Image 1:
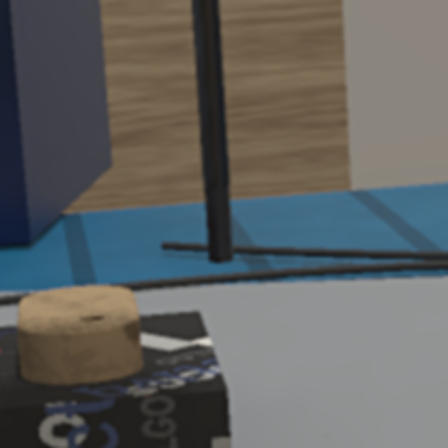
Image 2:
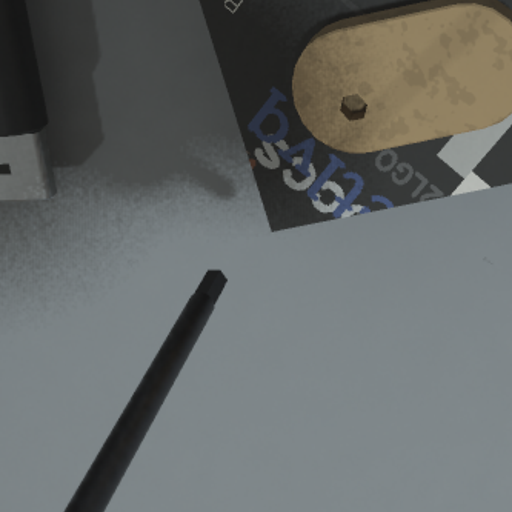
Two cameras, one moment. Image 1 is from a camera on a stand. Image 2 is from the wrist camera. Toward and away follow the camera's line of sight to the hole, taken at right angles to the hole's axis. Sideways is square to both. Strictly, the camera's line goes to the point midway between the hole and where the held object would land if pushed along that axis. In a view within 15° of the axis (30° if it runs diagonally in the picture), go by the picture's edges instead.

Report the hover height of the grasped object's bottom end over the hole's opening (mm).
11.2
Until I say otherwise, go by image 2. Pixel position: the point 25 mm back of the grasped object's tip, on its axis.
[178, 345]
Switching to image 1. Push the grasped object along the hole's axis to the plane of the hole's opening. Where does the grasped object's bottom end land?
[226, 343]
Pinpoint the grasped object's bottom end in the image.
[221, 261]
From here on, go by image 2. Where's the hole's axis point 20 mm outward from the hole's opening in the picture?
[335, 145]
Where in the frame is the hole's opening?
[353, 107]
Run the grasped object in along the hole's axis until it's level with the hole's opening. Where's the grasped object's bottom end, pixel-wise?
[230, 253]
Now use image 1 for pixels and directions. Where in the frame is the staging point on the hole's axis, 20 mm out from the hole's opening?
[81, 182]
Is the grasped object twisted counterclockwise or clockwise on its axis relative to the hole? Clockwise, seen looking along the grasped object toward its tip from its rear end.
Clockwise
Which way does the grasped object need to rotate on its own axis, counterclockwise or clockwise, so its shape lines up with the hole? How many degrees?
11.6° counterclockwise
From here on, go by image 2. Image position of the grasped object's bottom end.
[215, 279]
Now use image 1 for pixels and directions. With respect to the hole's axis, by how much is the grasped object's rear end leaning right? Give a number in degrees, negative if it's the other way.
0.0
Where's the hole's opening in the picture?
[92, 318]
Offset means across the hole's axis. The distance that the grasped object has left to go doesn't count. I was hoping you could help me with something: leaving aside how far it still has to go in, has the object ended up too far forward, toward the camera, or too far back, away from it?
forward
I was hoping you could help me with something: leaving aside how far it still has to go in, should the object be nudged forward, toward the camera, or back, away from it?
back
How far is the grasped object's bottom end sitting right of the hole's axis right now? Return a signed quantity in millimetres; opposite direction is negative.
+18.5
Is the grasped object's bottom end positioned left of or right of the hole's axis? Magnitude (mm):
18.5 mm right
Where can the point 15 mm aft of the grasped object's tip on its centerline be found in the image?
[214, 148]
